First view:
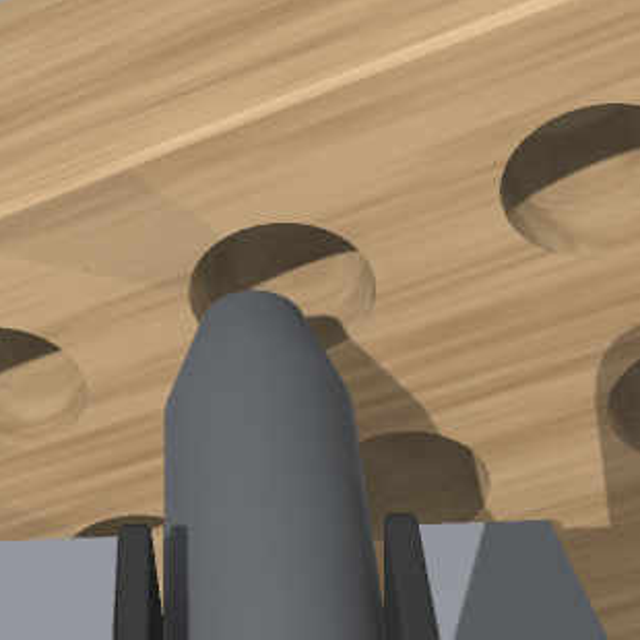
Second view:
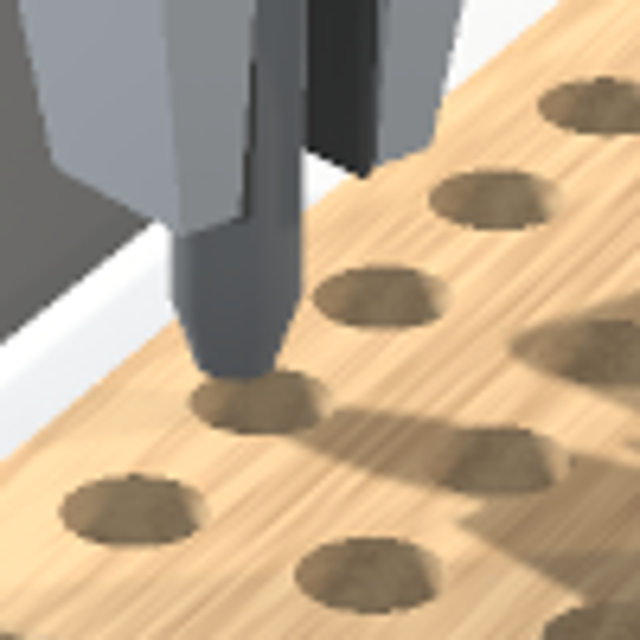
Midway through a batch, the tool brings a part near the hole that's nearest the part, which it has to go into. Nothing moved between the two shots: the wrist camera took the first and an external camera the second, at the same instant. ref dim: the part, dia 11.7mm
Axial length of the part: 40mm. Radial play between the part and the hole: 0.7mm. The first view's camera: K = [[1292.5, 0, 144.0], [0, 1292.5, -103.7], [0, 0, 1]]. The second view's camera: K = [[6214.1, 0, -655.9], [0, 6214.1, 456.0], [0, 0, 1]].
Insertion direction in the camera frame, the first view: [0.03, -0.48, 0.88]
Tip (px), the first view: (253, 329)
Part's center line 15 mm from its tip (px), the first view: (267, 534)
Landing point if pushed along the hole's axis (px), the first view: (250, 282)
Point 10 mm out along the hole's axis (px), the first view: (292, 412)
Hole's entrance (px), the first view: (281, 293)

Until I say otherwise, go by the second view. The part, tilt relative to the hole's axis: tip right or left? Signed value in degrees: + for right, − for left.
0

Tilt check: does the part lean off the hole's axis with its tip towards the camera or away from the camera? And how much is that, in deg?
0°
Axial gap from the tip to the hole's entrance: 4.2 mm
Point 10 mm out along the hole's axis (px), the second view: (262, 301)
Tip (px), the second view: (235, 362)

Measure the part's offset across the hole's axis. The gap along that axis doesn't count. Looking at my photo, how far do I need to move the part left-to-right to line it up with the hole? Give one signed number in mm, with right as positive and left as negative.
+2.4 mm

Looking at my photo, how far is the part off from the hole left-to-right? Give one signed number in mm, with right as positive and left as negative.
-2.4 mm
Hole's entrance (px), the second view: (262, 401)
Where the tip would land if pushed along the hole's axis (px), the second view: (235, 403)
